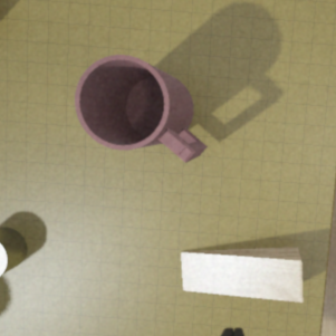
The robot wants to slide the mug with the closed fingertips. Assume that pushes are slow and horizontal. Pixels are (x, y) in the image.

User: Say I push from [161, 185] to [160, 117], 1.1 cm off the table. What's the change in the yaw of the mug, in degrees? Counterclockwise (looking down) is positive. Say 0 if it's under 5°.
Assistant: 0
